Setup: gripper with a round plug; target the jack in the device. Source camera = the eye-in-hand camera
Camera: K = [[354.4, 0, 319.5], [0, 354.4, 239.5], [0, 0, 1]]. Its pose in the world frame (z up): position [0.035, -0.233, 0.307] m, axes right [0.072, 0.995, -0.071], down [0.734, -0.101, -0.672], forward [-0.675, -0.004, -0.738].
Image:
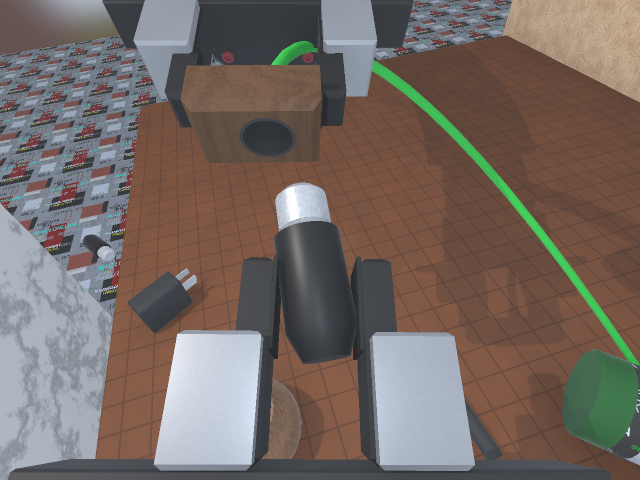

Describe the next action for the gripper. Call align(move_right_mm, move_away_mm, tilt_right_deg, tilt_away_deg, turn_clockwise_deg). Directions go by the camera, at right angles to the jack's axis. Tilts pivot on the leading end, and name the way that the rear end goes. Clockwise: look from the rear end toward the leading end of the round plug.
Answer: align(-9.5, 0.4, -7, -1, 0)
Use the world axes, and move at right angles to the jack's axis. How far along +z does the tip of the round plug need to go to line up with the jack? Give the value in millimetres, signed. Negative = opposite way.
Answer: +1.1
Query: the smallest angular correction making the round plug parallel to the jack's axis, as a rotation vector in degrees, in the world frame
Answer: [-2, -2, -7]
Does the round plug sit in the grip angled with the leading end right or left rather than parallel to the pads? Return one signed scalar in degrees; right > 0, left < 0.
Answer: -10
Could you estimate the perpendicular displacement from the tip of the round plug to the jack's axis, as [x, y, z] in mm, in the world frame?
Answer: [-0.2, -9.5, 1.1]
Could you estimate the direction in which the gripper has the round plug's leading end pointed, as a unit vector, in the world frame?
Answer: [-0.94, -0.07, 0.33]
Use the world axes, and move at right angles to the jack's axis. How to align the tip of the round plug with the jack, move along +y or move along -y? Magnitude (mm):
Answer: -y, 9.5 mm
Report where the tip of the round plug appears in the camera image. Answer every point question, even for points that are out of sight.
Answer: (299,192)
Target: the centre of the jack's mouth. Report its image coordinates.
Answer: (267,138)
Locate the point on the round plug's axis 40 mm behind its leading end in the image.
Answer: (322,332)
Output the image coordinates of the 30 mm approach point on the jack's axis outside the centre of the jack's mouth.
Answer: (265,224)
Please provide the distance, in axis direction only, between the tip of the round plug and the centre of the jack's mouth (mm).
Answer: 19.8 mm
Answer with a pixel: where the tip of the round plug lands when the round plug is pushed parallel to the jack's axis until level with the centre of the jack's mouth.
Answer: (298,139)
